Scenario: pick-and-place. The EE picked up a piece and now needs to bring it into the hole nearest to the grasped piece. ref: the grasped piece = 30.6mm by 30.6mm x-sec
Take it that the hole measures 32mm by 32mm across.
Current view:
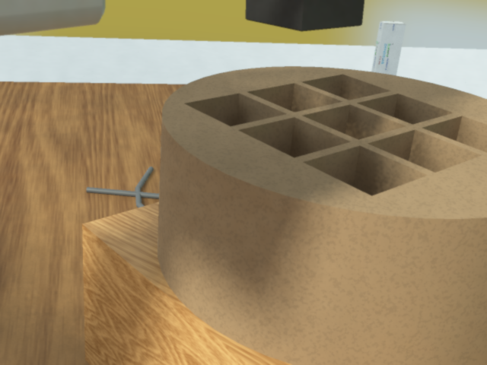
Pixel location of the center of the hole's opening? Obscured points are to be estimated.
(294, 135)
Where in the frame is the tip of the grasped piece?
(303, 22)
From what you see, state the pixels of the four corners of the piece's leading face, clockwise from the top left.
(247, 20), (304, 15), (360, 25), (301, 31)
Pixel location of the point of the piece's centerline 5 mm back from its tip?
(304, 9)
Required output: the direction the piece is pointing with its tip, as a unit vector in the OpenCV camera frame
[-0.04, 0.93, 0.37]
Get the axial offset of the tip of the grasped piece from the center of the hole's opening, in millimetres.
44.3 mm
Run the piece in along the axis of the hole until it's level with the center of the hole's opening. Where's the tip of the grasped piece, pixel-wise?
(289, 134)
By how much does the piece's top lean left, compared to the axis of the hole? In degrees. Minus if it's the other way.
3
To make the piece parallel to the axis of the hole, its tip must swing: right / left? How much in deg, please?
left, 3 deg
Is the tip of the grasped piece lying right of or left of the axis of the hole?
left
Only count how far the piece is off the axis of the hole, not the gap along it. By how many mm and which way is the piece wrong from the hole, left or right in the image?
1.9 mm left
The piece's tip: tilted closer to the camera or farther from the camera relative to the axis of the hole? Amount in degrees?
closer, 3 deg
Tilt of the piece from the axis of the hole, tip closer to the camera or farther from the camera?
closer
